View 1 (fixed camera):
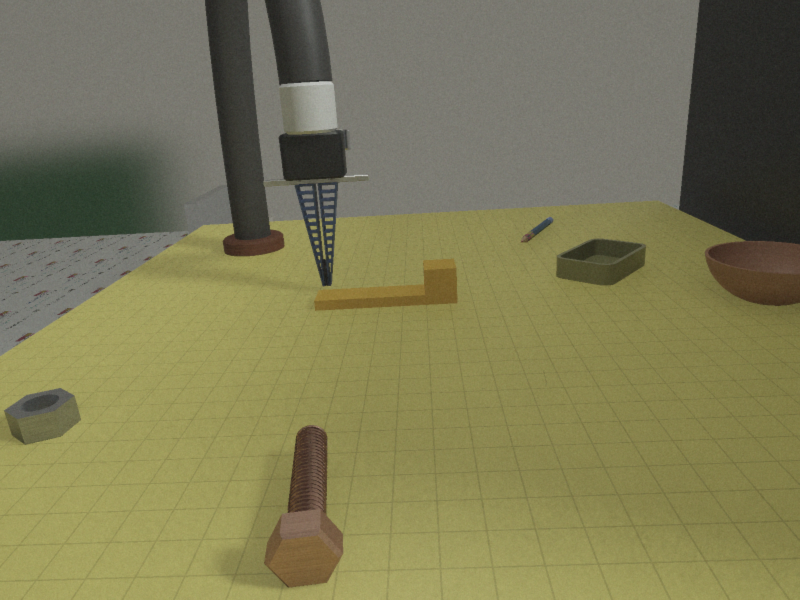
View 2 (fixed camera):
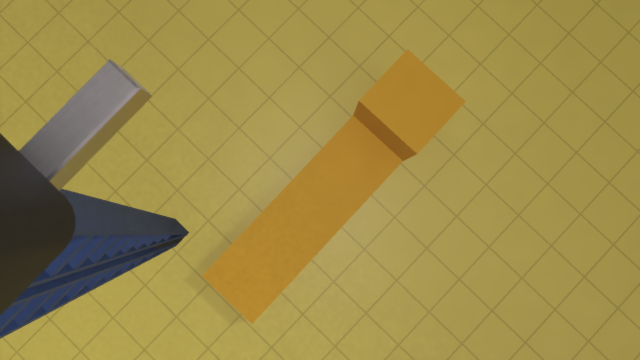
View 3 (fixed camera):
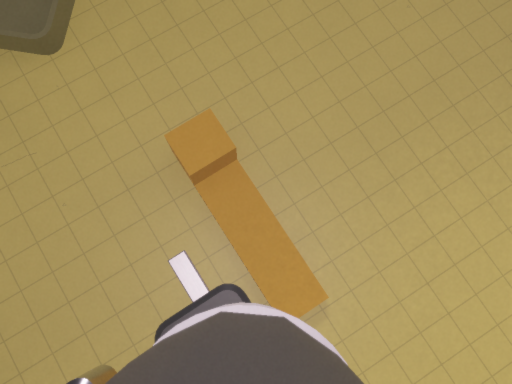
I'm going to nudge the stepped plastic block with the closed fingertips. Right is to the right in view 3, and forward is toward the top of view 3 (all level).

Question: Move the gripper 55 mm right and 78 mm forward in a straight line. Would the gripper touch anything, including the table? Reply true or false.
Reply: true
